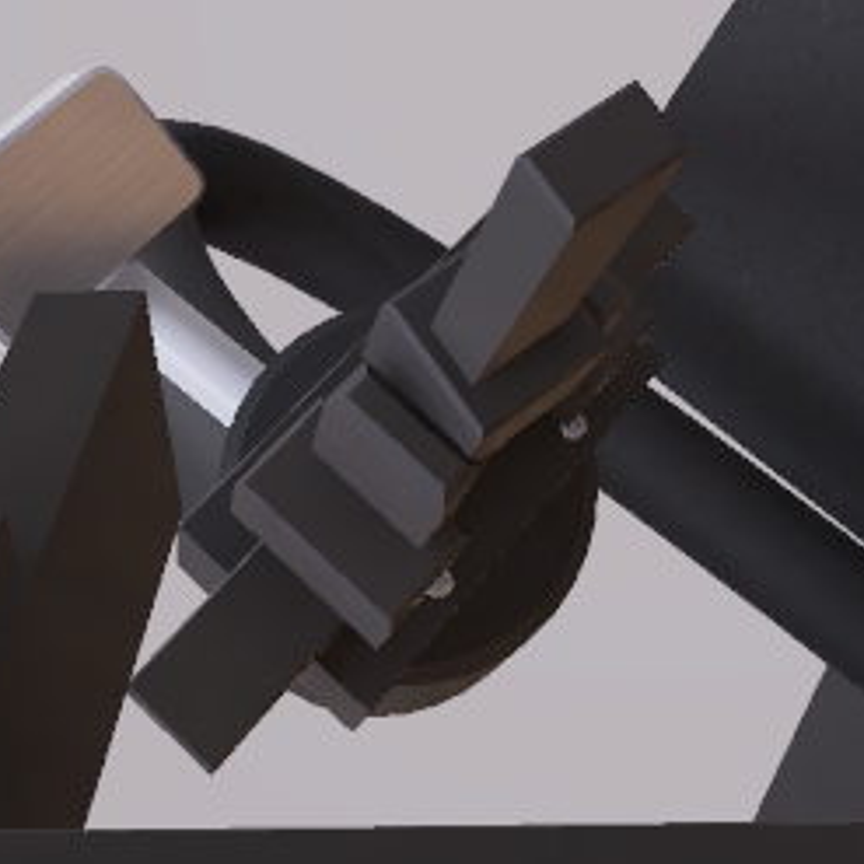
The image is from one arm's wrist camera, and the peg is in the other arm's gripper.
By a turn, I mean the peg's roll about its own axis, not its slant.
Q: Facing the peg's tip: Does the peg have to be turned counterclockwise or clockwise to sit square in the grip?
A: counterclockwise

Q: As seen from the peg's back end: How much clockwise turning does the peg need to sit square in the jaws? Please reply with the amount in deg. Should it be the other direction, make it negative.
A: 12
